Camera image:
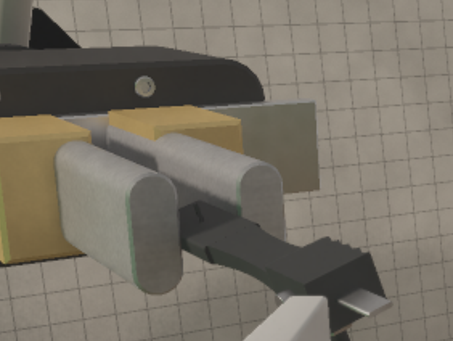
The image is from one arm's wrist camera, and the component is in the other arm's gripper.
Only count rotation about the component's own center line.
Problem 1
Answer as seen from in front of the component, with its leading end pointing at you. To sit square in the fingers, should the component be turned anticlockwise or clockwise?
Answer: clockwise
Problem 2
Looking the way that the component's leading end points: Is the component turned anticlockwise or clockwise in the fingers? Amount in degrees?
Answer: 17° clockwise
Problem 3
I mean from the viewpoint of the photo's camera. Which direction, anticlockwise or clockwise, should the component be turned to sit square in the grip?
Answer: clockwise
